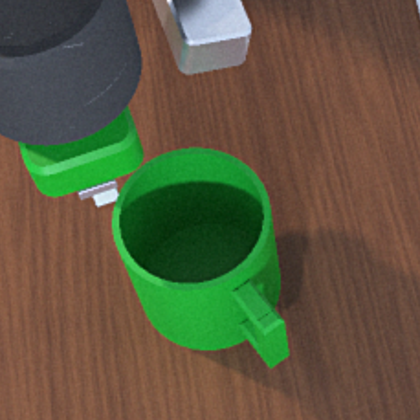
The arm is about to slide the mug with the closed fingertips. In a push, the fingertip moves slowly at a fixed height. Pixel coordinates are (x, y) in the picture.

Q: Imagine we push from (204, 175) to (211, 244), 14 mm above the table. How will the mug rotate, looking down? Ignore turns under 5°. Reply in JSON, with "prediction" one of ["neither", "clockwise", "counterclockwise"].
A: {"prediction": "neither"}

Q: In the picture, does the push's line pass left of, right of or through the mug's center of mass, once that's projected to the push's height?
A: Through it

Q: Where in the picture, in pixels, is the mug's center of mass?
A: (209, 266)

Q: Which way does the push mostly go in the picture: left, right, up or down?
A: down
